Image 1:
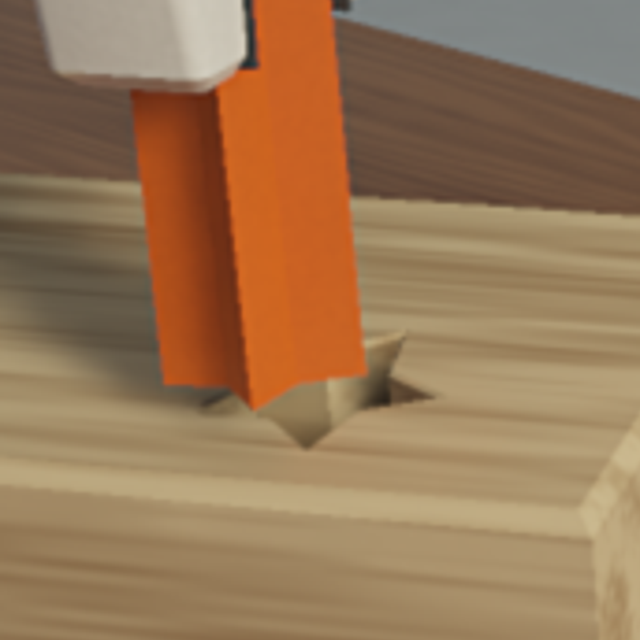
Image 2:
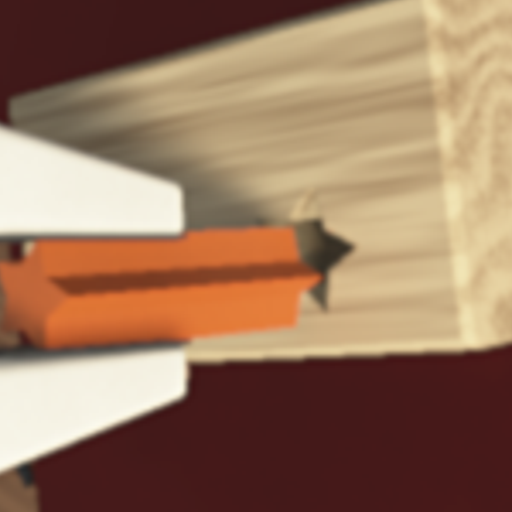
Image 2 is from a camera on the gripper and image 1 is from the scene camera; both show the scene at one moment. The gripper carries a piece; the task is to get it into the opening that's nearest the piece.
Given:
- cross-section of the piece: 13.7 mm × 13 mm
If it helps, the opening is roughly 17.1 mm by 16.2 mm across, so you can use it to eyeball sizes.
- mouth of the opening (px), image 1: (318, 385)
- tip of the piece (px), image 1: (270, 365)
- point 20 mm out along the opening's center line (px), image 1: (292, 120)
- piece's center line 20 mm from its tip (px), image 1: (241, 92)
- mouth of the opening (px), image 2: (302, 252)
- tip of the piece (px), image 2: (281, 277)
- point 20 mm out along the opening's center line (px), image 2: (208, 262)
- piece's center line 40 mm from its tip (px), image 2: (65, 294)
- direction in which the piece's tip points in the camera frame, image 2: [0.73, -0.05, 0.68]
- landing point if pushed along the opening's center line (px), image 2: (294, 275)
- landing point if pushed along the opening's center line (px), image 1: (274, 404)

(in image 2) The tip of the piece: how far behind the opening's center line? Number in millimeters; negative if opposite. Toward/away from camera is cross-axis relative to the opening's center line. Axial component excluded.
1.9

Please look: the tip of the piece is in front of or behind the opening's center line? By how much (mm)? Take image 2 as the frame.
behind, 1.9 mm

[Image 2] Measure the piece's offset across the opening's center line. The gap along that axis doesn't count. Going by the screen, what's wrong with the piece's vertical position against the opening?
It's low

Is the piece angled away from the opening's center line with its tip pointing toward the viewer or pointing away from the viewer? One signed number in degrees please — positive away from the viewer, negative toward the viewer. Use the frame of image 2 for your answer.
-0.9

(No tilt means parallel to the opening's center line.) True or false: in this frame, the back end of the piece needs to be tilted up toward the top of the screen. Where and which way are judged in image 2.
False

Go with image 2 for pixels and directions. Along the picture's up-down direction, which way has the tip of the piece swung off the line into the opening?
Downward
